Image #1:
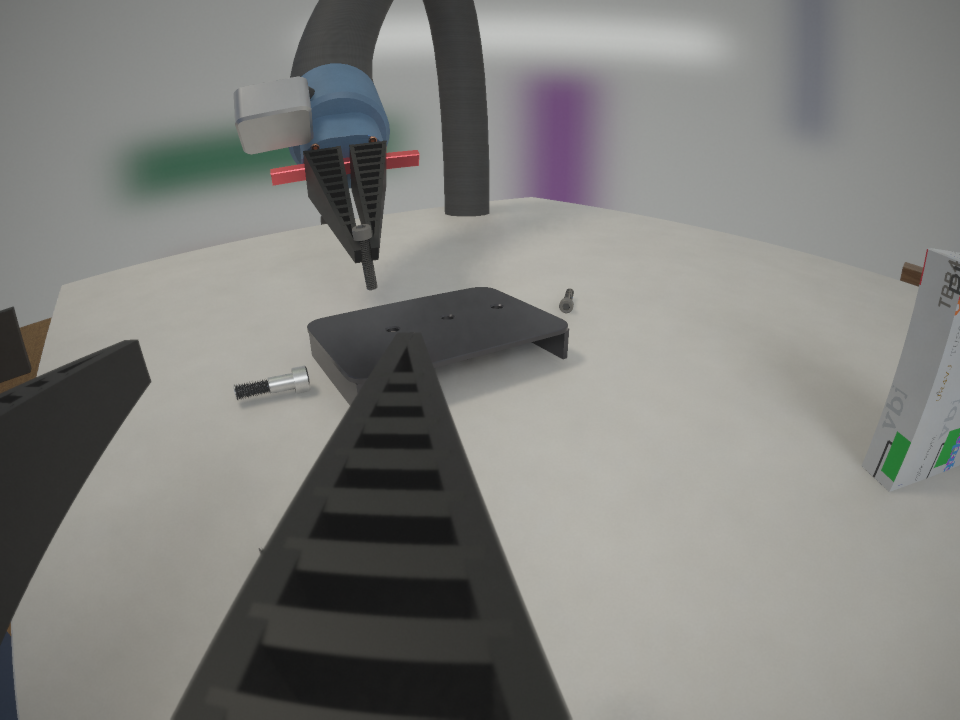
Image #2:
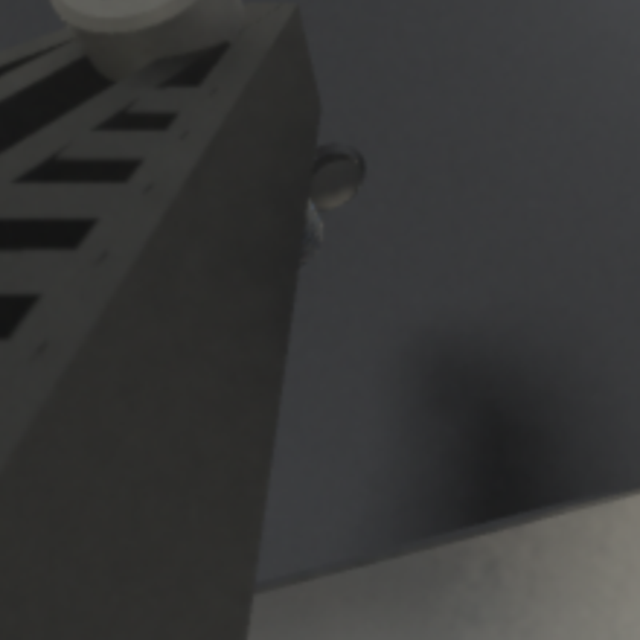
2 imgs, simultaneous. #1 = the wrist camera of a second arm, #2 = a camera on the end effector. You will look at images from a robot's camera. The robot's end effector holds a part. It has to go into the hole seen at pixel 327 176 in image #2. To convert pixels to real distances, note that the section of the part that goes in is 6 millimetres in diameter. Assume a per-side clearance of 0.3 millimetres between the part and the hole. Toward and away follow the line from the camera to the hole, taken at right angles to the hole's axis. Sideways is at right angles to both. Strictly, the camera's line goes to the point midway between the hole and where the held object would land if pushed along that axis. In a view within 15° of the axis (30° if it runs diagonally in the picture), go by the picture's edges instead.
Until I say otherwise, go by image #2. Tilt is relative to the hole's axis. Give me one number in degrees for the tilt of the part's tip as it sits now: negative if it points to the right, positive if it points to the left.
+9°
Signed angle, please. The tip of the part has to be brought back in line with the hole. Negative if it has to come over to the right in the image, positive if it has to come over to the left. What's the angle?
-9°
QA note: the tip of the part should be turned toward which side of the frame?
Right
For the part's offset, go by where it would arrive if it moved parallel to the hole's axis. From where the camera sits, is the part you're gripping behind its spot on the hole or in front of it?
In front
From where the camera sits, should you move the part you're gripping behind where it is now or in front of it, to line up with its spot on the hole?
Behind
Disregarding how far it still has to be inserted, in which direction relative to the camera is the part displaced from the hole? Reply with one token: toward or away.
toward
